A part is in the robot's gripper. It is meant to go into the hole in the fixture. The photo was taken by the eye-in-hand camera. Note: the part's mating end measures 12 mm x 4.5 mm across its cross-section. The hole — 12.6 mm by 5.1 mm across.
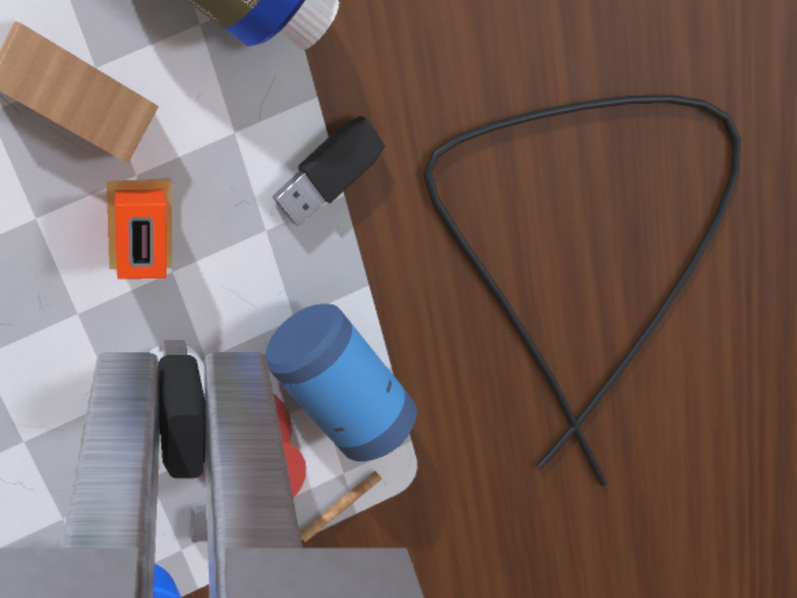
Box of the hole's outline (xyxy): [131, 220, 150, 263]
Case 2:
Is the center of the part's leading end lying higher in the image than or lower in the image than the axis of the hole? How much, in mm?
4 mm lower
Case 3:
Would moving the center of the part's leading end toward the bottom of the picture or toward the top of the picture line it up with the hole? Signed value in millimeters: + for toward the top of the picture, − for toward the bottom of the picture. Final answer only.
4
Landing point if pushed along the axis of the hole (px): (158, 254)
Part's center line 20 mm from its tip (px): (180, 407)
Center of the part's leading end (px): (174, 367)
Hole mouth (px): (141, 242)
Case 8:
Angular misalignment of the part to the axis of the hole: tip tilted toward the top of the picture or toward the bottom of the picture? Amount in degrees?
0°
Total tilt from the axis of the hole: 0°
